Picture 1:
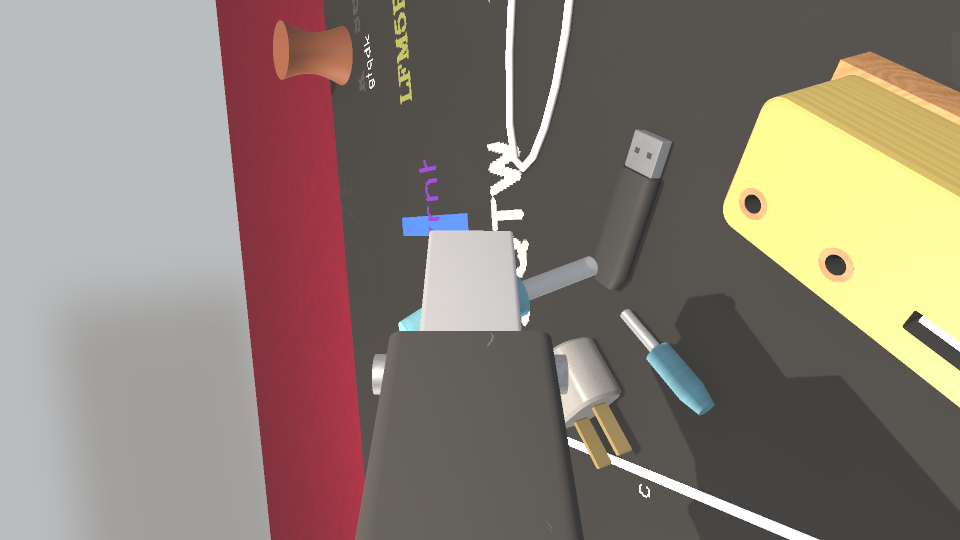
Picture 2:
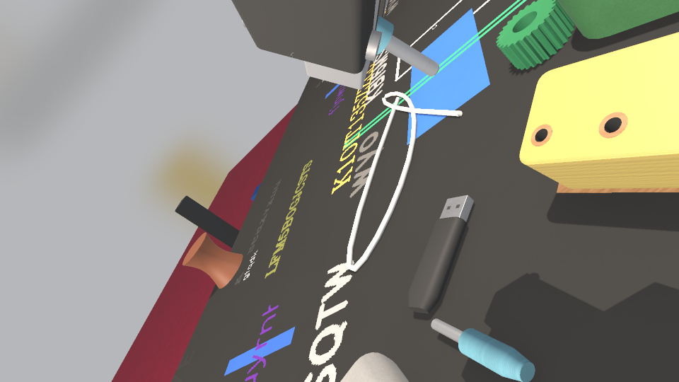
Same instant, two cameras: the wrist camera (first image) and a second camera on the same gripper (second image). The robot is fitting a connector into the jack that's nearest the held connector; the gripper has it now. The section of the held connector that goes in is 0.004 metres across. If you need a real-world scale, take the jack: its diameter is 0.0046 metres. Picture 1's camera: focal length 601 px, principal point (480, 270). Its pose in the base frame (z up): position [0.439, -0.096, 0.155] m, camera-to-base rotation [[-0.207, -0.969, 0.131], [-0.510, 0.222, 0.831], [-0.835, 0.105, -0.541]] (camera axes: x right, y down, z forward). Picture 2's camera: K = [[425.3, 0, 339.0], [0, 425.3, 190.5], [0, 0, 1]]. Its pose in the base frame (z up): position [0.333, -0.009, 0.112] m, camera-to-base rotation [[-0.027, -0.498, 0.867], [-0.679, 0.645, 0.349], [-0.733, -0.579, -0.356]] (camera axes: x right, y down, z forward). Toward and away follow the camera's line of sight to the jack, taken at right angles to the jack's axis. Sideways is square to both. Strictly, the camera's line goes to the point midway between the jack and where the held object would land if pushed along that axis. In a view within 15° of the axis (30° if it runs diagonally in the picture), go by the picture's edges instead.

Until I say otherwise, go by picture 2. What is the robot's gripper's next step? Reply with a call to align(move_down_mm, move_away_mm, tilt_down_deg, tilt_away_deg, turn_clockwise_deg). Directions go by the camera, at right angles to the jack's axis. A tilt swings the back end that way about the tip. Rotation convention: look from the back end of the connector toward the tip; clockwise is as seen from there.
align(0.3, 0.0, 0, 0, 0)
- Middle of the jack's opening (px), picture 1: (752, 204)
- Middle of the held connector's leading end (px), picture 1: (593, 264)
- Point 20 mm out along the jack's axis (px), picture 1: (687, 229)
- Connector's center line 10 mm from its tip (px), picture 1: (552, 280)
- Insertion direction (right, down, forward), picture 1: [0.88, -0.31, 0.36]
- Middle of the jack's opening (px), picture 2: (541, 135)
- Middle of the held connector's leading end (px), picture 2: (435, 70)
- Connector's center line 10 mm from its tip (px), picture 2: (407, 53)
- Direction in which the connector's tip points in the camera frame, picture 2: [0.85, 0.34, 0.41]
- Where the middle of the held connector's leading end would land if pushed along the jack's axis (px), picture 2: (541, 134)
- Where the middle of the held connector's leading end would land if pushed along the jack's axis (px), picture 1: (753, 203)
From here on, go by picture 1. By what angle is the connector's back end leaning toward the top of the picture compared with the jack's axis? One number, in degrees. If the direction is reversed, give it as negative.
0
